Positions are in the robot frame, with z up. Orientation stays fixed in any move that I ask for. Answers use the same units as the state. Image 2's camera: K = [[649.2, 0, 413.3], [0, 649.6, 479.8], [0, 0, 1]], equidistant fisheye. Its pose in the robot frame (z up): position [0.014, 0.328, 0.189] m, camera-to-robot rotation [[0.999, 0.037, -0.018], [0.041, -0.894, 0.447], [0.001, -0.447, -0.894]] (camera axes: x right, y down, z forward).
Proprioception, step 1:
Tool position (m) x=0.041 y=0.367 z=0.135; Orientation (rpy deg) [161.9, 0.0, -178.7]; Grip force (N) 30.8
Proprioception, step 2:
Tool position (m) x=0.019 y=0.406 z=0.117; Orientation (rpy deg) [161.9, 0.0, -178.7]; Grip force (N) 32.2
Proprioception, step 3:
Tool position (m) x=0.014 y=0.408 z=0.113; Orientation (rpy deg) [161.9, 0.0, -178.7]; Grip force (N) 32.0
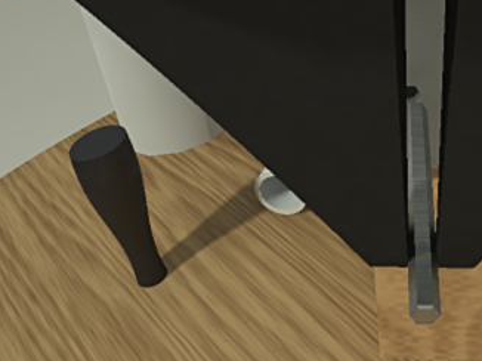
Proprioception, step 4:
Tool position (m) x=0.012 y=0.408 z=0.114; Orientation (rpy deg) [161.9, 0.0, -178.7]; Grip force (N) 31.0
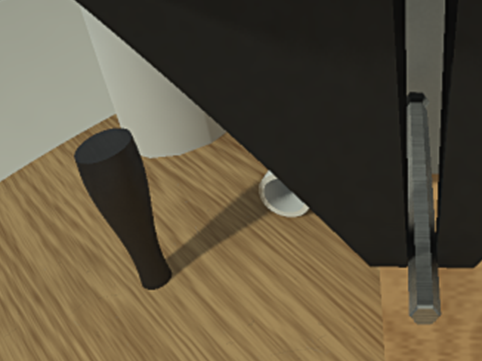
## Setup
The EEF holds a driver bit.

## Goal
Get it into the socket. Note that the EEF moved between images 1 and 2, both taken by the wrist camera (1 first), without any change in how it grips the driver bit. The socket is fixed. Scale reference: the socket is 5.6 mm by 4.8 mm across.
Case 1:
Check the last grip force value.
31.0 N
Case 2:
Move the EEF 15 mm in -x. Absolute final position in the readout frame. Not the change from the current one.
x=-0.003 y=0.408 z=0.114
